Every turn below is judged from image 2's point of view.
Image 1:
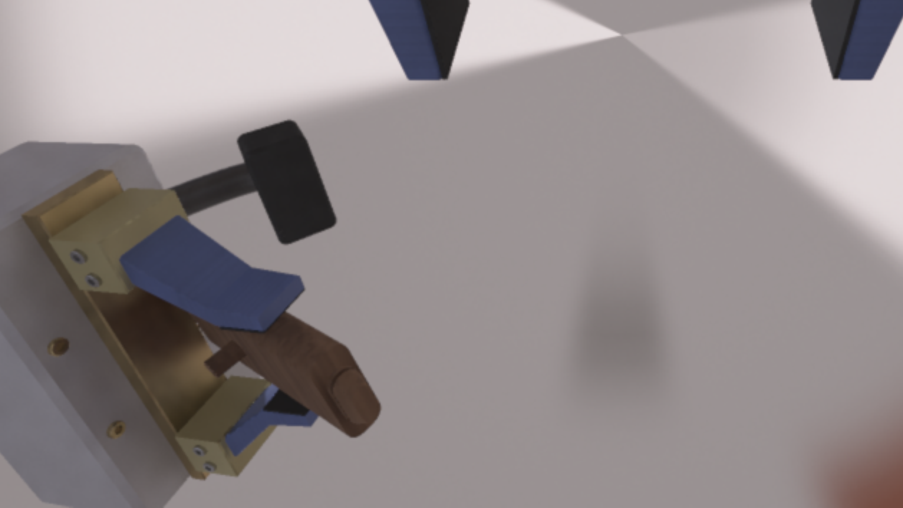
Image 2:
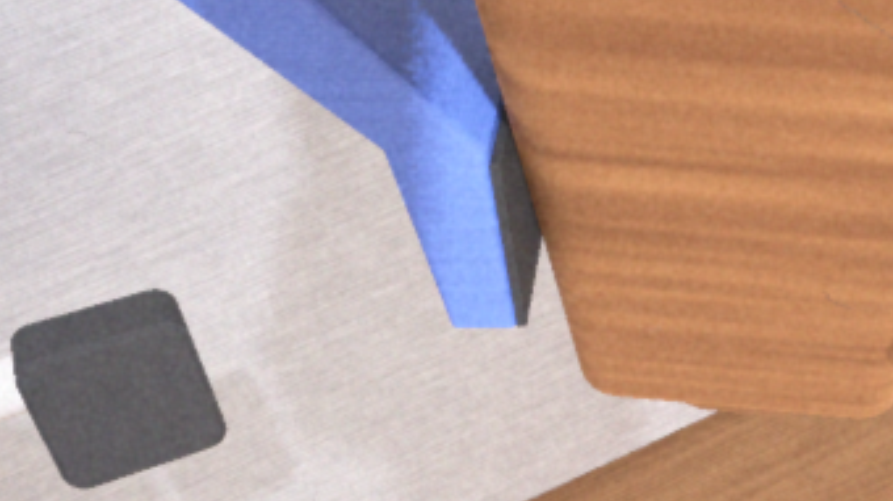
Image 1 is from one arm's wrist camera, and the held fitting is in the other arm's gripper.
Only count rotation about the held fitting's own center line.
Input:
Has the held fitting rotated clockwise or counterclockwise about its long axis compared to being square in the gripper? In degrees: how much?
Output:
Clockwise, 5.7 deg

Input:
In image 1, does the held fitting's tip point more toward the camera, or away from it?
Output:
Toward
